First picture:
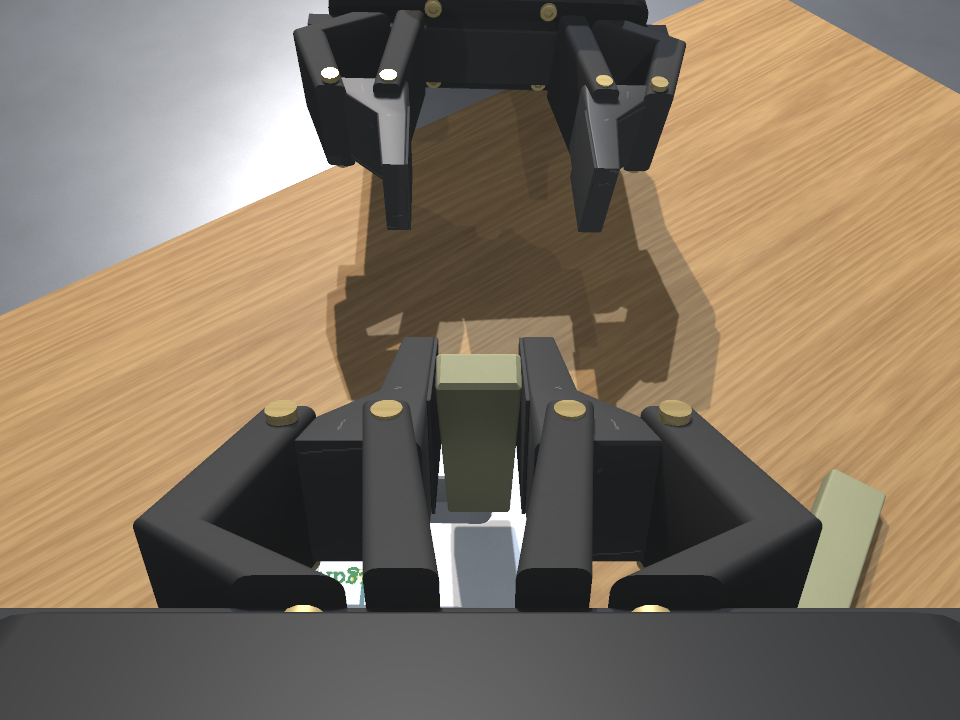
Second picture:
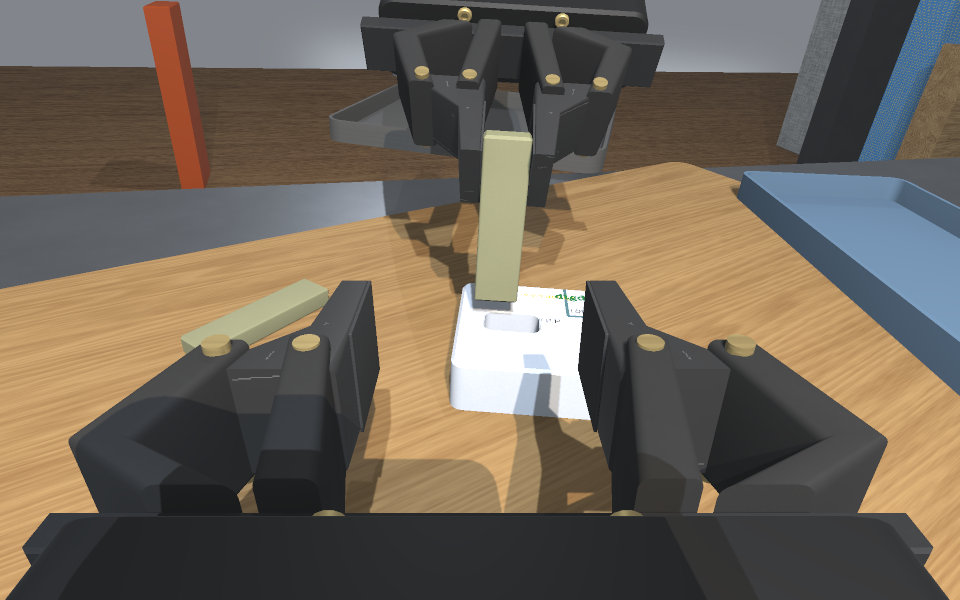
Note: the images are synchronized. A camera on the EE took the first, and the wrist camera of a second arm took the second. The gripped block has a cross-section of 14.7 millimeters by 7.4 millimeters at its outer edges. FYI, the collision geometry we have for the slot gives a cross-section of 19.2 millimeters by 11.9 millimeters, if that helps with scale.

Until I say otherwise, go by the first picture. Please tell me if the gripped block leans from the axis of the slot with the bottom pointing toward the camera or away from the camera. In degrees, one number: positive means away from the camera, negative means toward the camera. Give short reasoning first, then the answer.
Bottom at (478, 498)
50 mm back along its center line: (478, 390)
If it were straight, that would be at (478, 390)
The difference has a component of 0.0 px away from the camera
At about 4.75 px/mm, that's 0.0 / 4.75 = 0.0 mm
Its rear end leans asin(0.0 / 50) = 0° that way
Answer: 0

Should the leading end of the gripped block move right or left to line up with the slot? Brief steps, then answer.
Bottom at (478, 498), slot at (453, 500)
Gap along the axis ≈ 7.7 mm
Pushed straight in, it lands at (478, 510)
Its miss has a component of 24.6 px right
Scale that way ≈ 3.98 px/mm
Offset = 24.6 / 3.98 = 6.2 mm
Answer: Left

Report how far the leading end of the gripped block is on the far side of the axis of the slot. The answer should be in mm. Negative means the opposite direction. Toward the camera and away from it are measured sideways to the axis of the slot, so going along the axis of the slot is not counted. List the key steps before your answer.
The first picture: bottom at (478, 498), slot at (453, 500)
The second picture: bottom at (495, 297), slot at (511, 321)
Let g be the gap along the axis, d the offset away from the first picture's camera, and s the offset to the right in the first picture
s ≈ 6.2 mm
In the first picture it looks -0.3 mm out along the axis: 0.38 g + 0.92 d - 0.04 s = -0.3
In the second picture it looks 7.8 mm out along the axis: 0.85 g - 0.53 d - 0.06 s = 7.8
Solving: g = 7.6 mm, d = -3.2 mm
Answer: -3.2
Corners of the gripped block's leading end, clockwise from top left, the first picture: (452, 487), (505, 487), (506, 510), (451, 510)
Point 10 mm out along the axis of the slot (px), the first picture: (452, 483)
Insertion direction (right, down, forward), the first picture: [0.00, 0.56, 0.83]
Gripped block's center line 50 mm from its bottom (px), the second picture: (506, 157)
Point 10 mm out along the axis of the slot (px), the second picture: (514, 296)
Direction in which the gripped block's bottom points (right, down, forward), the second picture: [-0.05, 0.86, 0.51]
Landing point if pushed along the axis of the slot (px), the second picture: (494, 316)
